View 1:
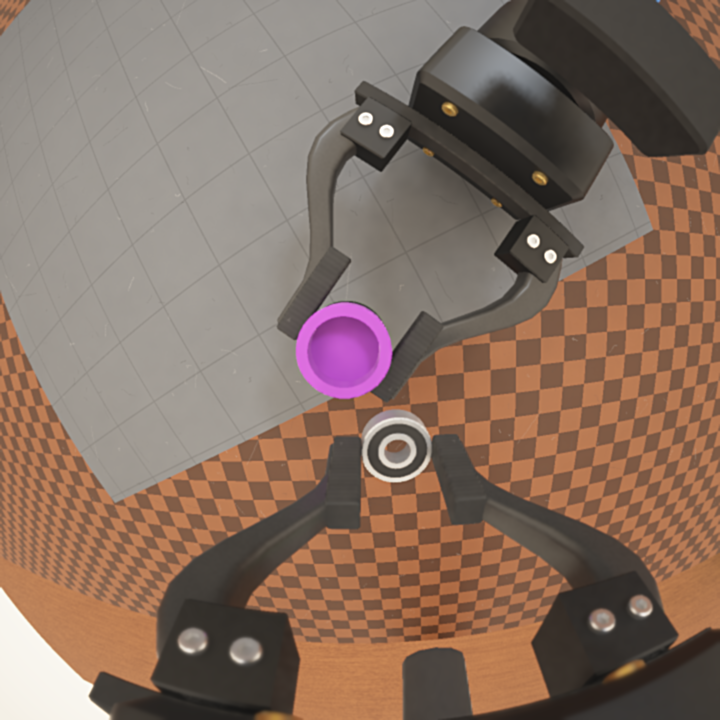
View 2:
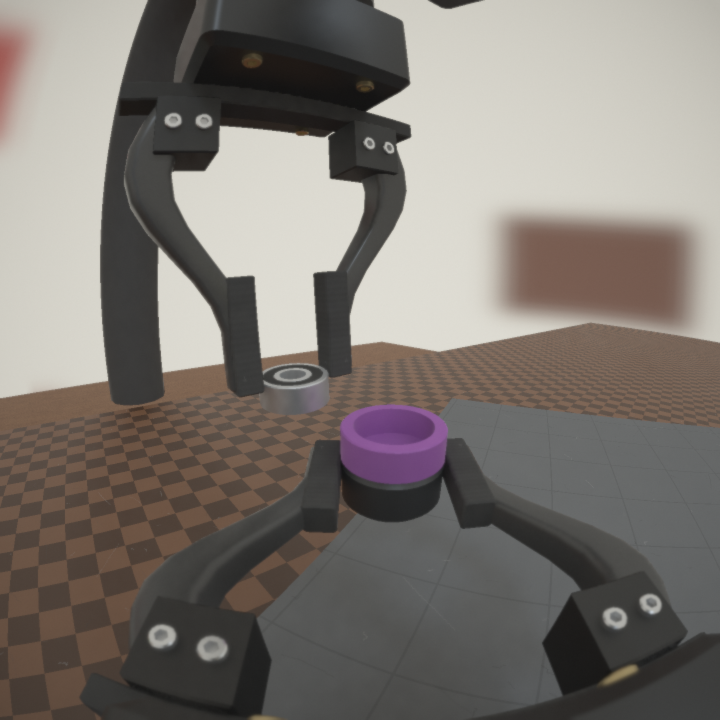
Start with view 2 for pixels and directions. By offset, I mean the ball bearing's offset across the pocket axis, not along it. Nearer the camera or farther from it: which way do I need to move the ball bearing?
Nearer the camera.

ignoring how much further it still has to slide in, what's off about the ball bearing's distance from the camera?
it's too far

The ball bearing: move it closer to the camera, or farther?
Closer

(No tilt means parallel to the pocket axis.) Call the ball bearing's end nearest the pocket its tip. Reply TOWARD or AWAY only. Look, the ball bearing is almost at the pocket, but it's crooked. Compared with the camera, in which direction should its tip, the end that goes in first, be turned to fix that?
TOWARD

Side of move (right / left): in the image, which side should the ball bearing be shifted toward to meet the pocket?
Right
